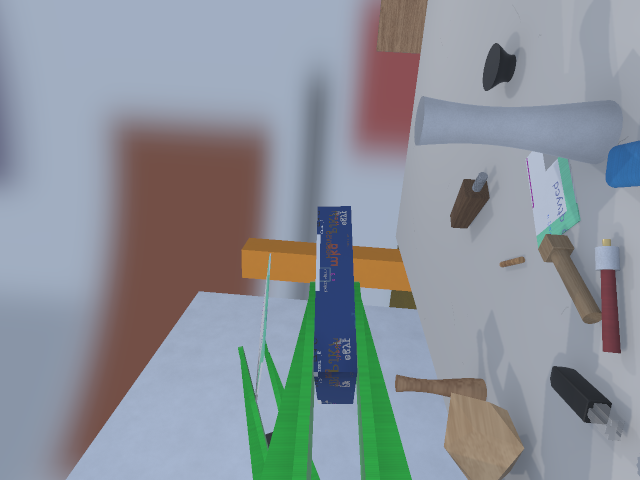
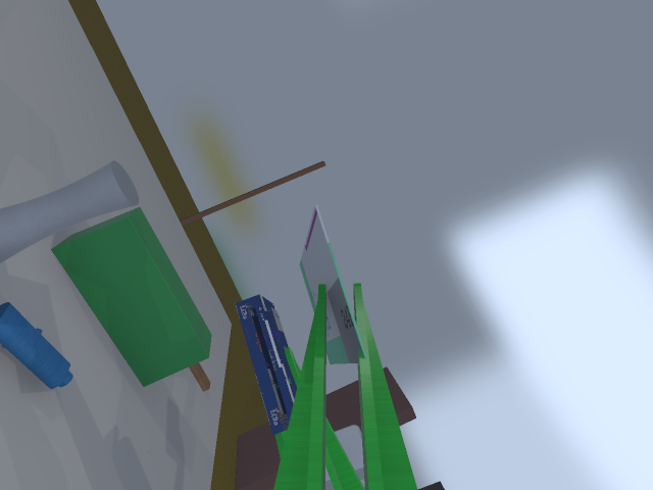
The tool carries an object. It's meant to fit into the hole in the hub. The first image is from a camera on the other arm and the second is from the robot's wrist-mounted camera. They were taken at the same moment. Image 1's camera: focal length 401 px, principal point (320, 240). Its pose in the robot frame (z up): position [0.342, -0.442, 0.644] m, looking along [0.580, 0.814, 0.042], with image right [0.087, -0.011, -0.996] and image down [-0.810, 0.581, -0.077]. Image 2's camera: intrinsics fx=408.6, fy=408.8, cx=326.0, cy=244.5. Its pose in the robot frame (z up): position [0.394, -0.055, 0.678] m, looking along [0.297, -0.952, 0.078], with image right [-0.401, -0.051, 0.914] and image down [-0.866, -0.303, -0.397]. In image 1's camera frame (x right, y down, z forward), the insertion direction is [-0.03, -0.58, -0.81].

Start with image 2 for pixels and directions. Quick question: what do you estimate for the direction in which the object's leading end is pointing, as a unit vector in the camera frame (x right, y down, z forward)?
[-0.12, 0.28, 0.95]

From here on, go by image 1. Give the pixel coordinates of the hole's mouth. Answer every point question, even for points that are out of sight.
(332, 322)

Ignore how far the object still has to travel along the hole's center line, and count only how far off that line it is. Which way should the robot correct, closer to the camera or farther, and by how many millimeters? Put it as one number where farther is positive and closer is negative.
-20 mm

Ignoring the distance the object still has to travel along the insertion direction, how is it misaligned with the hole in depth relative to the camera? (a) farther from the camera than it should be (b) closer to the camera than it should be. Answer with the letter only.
a

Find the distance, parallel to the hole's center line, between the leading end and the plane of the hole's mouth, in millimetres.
2 mm

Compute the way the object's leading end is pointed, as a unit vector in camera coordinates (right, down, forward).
[0.17, -0.63, -0.76]

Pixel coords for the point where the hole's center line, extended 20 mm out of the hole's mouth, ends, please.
(332, 339)

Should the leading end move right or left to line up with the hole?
Right

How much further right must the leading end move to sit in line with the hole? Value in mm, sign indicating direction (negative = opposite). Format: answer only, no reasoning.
28

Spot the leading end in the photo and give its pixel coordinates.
(267, 297)

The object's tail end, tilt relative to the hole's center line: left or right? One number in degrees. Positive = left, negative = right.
12

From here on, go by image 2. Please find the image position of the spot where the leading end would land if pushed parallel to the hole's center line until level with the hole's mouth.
(315, 313)

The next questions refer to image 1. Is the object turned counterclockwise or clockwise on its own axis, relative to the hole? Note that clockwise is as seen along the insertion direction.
Clockwise

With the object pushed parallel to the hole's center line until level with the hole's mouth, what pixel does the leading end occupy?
(266, 295)

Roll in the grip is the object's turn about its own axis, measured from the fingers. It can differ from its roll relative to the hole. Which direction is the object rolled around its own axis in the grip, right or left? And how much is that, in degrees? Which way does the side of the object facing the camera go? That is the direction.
Left, 17 degrees

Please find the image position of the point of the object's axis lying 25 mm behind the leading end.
(264, 322)

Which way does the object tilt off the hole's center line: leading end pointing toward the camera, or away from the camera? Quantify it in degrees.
Away, 2 degrees

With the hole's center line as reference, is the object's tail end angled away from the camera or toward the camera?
Toward

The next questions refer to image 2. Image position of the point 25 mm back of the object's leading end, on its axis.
(320, 306)

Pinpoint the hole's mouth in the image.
(267, 359)

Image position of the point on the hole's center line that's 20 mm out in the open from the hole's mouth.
(258, 358)

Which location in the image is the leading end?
(315, 312)

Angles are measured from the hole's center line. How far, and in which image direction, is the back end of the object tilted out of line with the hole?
12° to the right
